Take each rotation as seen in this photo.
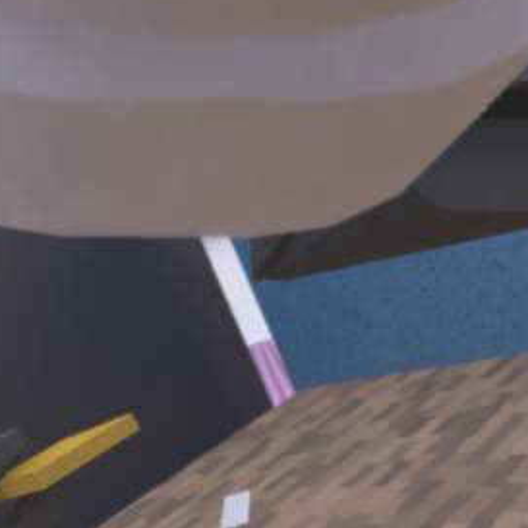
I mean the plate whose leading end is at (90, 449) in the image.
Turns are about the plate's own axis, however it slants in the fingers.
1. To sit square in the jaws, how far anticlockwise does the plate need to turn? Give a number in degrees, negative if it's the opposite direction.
17
